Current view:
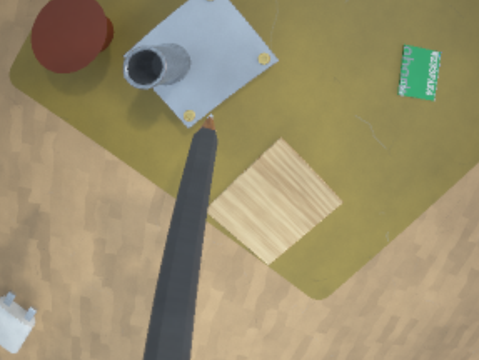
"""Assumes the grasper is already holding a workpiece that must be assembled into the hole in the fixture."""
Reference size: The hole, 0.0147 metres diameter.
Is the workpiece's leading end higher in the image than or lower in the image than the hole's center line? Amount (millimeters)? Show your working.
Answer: Leading end at (211, 114), hole at (144, 67)
Gap along the axis ≈ 18.9 mm
Pushed straight in, it lands at (215, 107)
Its miss has a component of 46.7 px toward the bottom of the picture
Scale that way ≈ 2.37 px/mm
Offset = 46.7 / 2.37 = 19.7 mm
=> lower, 19.7 mm
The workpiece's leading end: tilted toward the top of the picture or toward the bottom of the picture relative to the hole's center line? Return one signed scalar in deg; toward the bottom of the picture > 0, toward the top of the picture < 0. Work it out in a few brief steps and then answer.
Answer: Leading end at (211, 114)
50 mm back along its center line: (194, 192)
If it were straight, that would be at (190, 145)
The difference has a component of 48.2 px toward the bottom of the picture
At about 3.82 px/mm, that's 48.2 / 3.82 = 12.6 mm
Its rear end leans asin(12.6 / 50) = 15° that way, so its leading end points toward the top of the picture
=> -15
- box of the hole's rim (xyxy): [126, 50, 161, 84]
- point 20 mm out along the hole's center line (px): (129, 70)
